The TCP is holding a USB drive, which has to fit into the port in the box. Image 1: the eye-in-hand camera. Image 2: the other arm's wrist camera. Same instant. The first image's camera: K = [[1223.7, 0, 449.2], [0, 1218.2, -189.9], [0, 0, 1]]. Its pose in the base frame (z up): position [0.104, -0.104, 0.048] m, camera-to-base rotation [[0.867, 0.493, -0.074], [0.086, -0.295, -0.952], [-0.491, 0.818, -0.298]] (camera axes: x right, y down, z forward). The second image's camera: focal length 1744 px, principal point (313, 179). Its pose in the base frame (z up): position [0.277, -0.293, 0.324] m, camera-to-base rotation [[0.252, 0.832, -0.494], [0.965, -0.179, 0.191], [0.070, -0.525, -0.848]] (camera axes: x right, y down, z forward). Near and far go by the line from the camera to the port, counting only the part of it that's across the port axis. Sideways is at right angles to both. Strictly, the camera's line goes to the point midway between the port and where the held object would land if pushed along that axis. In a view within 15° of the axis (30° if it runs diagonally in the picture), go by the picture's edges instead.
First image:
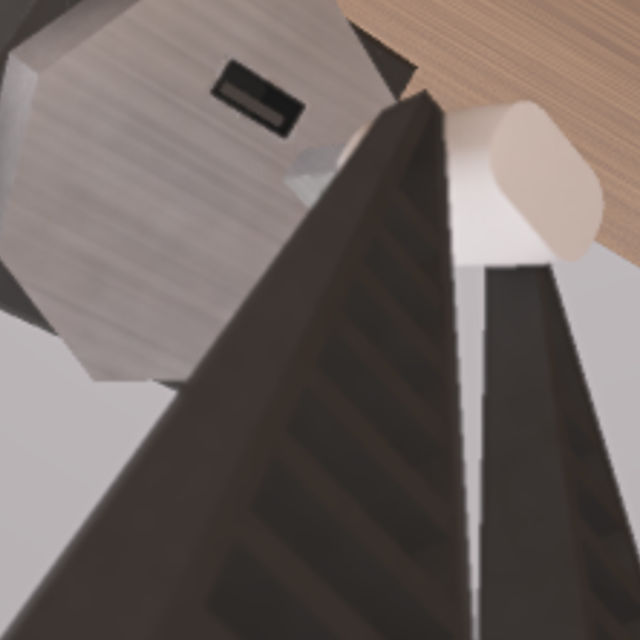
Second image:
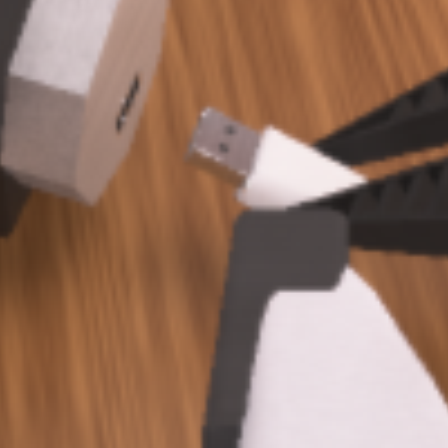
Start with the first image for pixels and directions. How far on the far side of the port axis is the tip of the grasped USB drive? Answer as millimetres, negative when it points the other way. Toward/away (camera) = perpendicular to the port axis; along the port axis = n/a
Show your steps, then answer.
The first image: tip at (324, 199), port at (258, 99)
The second image: tip at (195, 132), port at (128, 102)
Let g be the gap along the axis, d the offset away from the first image's camera, and s the offset downward in the first image
s ≈ 6.1 mm
In the first image it looks 12.0 mm out along the axis: 0.45 g + 0.89 d - 0.04 s = 12.0
In the second image it looks 13.5 mm out along the axis: 0.98 g - 0.11 d - 0.18 s = 13.5
Solving: g = 15.6 mm, d = 5.9 mm
Answer: 5.9
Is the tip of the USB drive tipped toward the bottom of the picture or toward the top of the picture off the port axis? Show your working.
Tip at (324, 199)
30 mm back along its center line: (510, 183)
If it were straight, that would be at (466, 288)
The difference has a component of 113.3 px toward the top of the picture
At about 10.91 px/mm, that's 113.3 / 10.91 = 10.4 mm
Its rear end leans asin(10.4 / 30) = 20° that way, so its tip points toward the bottom of the picture
Answer: Down
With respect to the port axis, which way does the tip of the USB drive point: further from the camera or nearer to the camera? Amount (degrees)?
1° nearer
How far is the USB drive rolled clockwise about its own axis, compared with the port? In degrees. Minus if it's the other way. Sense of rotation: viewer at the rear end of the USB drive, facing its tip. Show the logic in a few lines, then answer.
Across its tip, its midline runs from (314, 215) to (334, 183)
Matched to the port, that would run from (317, 218) to (331, 180)
So it's rolled about 16° clockwise
Answer: 16
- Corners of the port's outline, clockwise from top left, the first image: (230, 57), (307, 105), (286, 140), (208, 93)
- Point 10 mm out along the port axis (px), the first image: (292, 117)
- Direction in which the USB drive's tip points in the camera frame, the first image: [-0.67, 0.27, 0.69]
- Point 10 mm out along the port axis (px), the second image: (177, 117)
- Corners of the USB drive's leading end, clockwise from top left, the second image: (207, 105), (192, 146), (182, 161), (197, 119)
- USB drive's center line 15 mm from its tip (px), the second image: (265, 169)
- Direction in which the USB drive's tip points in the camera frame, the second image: [-0.87, -0.46, -0.20]
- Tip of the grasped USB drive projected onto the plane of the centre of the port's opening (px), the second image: (116, 109)
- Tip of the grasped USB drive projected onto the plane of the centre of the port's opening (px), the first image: (269, 164)
